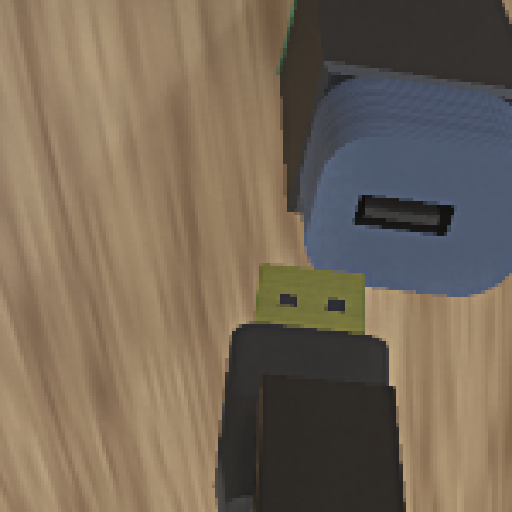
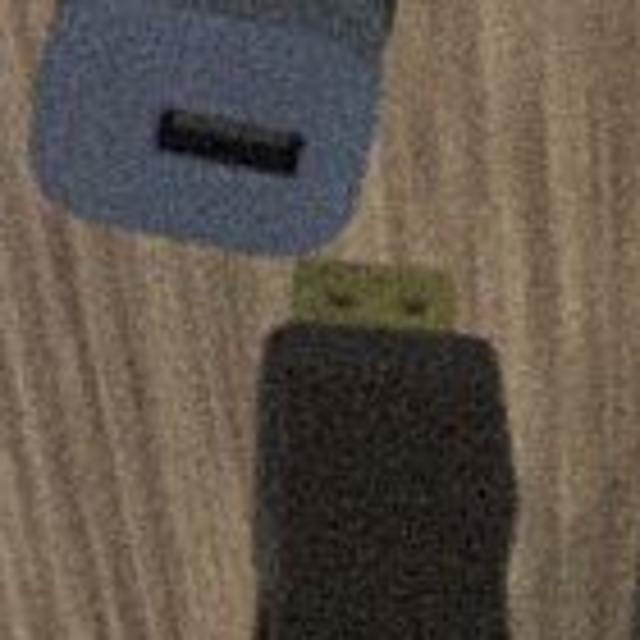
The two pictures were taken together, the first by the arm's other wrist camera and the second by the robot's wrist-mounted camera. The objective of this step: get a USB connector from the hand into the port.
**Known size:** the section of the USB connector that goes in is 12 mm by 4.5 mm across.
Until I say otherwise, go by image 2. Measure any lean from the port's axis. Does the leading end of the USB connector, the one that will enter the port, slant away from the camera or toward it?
away
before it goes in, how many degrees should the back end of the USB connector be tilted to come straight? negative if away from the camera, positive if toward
-5°
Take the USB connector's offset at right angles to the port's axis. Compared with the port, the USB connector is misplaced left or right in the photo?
Right
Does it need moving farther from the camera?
No.
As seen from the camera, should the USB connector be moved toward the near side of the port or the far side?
near
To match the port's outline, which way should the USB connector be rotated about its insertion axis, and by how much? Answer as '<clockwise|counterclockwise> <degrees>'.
clockwise 4
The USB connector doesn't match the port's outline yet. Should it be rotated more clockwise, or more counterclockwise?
It should be rotated more clockwise.
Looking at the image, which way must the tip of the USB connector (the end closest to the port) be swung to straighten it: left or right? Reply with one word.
right
